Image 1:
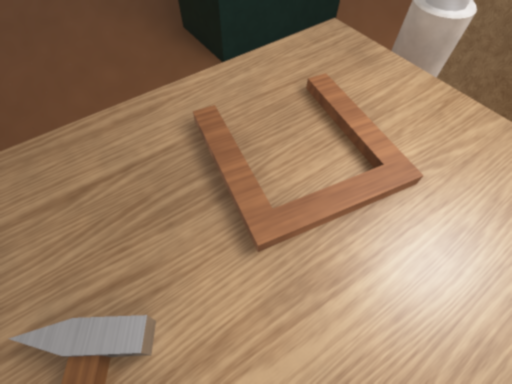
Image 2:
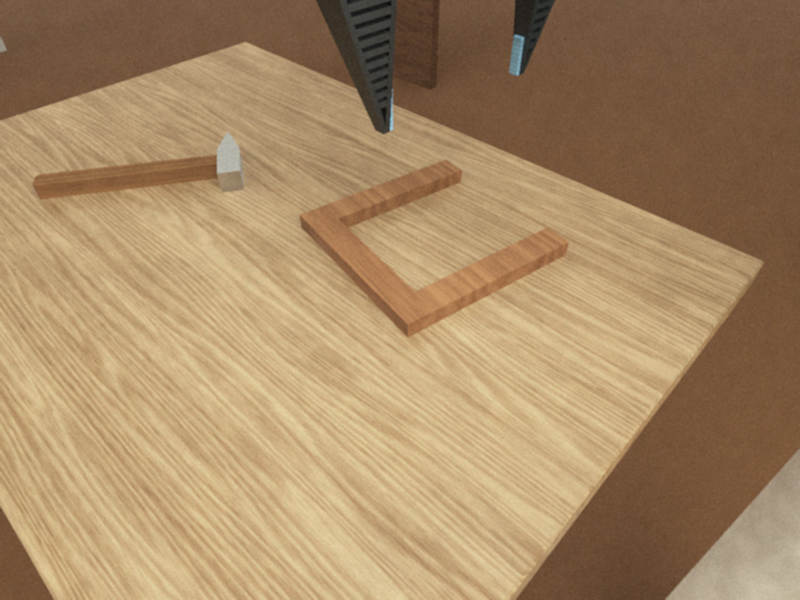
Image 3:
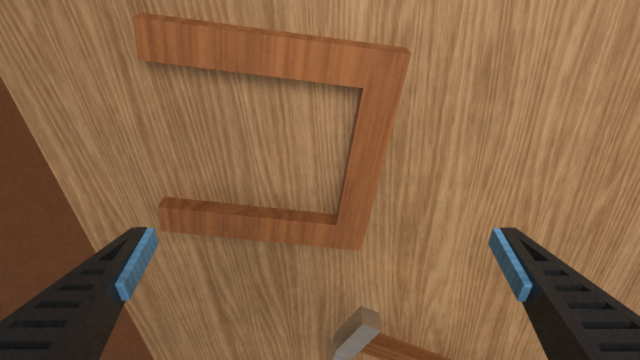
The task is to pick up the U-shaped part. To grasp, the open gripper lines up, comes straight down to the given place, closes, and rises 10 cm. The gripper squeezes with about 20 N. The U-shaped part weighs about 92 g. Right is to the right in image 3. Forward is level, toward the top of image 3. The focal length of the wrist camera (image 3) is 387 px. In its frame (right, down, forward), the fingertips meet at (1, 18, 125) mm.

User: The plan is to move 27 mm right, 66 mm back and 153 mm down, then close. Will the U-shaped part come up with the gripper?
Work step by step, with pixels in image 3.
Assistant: Open fingertips: (286, 164) and (430, 164)
Their height above the table: 5 mm
Way in: clear.
The fingers overlap it by 9 mm from their tips.
Width at the pads: 25 mm
Once gripped, the pads press on it about 5° from head-on.
Weight: about 92 g
Center of mass: (293, 153), 52 mm horizontally from the middle of where it's gripped
The pads can hold that.
Answer: Yes

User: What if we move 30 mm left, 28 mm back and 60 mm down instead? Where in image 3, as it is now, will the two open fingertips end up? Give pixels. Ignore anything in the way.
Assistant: (153, 196) and (370, 196)

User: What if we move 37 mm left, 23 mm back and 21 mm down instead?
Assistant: (98, 243) and (365, 243)

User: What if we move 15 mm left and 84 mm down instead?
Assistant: (186, 122) and (399, 122)

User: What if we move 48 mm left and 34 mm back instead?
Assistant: (50, 302) and (338, 303)
